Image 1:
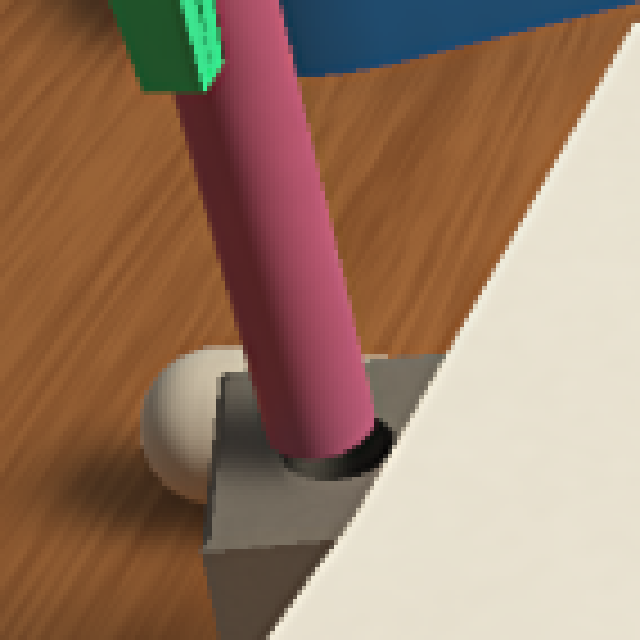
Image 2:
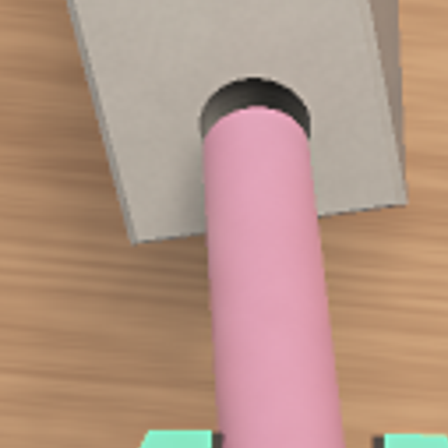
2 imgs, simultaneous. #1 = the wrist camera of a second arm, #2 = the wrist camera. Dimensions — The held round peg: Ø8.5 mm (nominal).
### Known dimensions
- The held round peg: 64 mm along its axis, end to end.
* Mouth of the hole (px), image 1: (338, 446)
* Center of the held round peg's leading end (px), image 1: (322, 430)
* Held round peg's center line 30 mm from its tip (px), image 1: (239, 101)
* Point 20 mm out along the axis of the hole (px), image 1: (302, 225)
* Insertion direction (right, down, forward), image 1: [0.02, 0.80, 0.60]
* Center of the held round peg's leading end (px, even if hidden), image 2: (255, 147)
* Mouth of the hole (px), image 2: (255, 126)
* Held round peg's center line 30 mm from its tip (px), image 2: (276, 391)
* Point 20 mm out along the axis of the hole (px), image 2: (247, 269)
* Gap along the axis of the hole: 1.5 mm
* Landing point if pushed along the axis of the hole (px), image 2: (255, 137)
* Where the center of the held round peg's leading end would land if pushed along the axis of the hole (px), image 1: (325, 446)

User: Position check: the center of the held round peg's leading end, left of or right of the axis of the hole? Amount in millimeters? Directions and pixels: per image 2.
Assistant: Right, 0.1 mm

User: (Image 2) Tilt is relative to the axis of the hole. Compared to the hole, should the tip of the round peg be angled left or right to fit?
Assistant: Right.

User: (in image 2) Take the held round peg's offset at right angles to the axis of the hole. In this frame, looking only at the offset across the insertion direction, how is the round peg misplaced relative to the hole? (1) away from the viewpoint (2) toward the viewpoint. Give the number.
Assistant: 1

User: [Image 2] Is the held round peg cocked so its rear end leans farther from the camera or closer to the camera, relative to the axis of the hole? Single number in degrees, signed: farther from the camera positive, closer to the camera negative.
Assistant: 2
